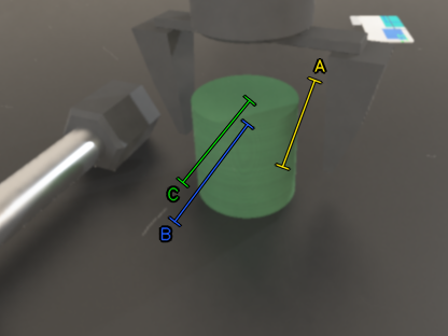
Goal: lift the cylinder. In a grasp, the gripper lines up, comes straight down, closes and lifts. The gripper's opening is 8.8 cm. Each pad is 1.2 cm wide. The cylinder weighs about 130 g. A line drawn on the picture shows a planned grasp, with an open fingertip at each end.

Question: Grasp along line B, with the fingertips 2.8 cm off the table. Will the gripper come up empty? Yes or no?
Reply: Yes
